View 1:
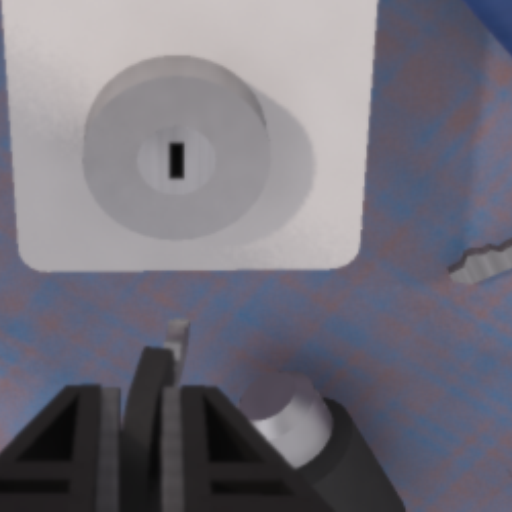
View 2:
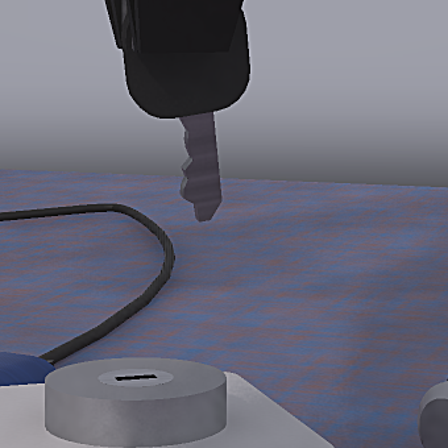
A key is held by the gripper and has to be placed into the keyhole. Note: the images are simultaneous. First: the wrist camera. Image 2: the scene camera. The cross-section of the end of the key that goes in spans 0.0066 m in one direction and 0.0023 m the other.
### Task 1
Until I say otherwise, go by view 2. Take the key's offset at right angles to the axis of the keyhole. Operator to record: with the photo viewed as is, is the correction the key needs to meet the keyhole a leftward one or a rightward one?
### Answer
Leftward
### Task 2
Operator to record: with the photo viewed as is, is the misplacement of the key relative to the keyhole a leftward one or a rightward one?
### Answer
Rightward
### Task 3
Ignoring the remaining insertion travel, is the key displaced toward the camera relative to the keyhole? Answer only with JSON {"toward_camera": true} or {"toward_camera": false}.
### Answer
{"toward_camera": false}
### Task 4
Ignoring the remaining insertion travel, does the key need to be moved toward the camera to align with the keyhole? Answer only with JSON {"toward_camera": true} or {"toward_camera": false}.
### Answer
{"toward_camera": true}
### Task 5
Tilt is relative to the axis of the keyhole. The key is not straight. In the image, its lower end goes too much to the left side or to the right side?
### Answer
right
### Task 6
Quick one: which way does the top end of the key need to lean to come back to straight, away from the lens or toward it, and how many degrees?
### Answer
Away from the lens, 12°
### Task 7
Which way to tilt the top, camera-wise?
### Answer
Away from the camera.
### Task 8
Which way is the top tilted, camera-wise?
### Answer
Toward the camera.
